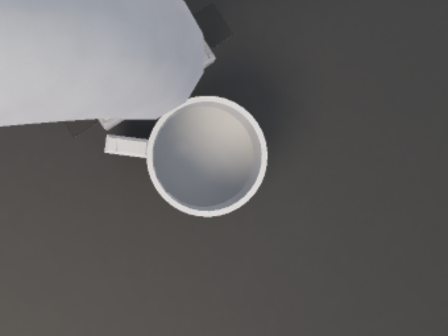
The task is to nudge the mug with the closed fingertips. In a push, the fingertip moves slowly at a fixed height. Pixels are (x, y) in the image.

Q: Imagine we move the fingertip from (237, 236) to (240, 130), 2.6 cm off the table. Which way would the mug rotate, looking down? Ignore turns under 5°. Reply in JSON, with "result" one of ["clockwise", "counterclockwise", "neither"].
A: {"result": "counterclockwise"}

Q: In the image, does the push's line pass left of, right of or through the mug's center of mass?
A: Right of it

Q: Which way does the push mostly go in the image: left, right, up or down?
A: up
